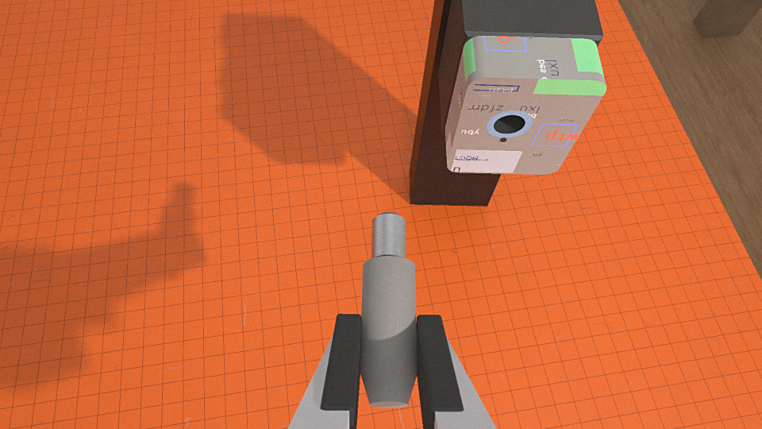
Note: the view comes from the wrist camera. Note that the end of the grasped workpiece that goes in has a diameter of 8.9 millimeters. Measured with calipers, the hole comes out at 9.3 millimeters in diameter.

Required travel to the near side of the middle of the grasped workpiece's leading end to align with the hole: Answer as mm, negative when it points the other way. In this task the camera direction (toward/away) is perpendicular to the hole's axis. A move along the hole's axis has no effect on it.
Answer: -9
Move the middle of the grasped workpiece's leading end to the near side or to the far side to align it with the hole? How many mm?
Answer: Far side, 9 mm
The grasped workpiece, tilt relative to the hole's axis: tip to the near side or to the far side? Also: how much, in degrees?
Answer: Far side, 1 deg
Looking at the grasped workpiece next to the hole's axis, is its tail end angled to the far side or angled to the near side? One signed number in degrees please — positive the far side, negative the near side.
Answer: -1
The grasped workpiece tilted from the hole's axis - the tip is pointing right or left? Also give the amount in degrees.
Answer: 0 deg
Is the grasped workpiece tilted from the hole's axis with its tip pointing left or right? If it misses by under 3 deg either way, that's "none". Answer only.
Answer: none
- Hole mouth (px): (509, 124)
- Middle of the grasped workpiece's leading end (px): (388, 217)
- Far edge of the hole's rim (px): (508, 133)
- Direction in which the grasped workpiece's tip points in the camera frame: [0.01, -0.88, 0.47]
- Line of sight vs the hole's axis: 54 deg
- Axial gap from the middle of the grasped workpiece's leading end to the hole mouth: 33 mm
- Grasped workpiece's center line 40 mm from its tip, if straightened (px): (388, 372)
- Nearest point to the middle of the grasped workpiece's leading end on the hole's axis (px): (521, 224)
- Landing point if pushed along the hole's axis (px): (389, 115)
